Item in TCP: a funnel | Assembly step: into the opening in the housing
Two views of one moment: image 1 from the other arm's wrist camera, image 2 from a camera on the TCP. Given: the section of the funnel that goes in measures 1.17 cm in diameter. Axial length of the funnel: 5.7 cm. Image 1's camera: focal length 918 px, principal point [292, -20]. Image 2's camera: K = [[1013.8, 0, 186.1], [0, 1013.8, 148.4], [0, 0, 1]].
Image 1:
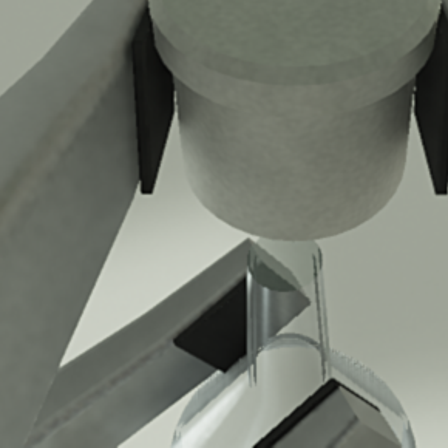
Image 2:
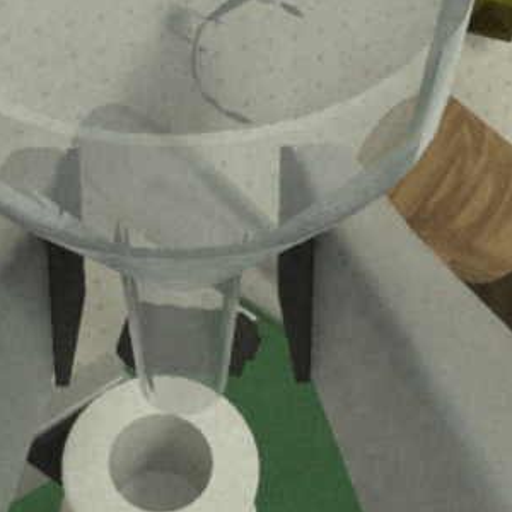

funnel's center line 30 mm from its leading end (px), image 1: [290, 392]
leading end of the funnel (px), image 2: [182, 375]
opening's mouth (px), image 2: [160, 461]
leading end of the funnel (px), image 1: [284, 259]
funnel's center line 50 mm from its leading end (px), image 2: [178, 13]
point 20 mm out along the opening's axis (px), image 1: [293, 262]
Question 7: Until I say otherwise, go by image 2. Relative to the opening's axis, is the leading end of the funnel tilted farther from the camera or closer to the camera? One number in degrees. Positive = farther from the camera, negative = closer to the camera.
0
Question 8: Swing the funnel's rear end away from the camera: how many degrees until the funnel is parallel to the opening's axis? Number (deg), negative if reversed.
0
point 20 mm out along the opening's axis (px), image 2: [164, 380]
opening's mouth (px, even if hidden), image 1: [294, 151]
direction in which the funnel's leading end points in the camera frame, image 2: [0.00, 0.67, 0.74]
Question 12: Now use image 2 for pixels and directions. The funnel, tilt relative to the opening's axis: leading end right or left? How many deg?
right, 2°
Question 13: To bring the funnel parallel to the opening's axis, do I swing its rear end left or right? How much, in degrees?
right, 2°
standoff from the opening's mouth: 22 mm
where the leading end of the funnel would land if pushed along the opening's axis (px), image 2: [176, 463]
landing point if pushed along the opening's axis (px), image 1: [283, 140]
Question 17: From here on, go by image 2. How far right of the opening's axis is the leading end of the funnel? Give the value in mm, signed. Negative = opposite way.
+2
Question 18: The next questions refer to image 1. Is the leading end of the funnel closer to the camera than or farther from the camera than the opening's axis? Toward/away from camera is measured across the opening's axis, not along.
farther
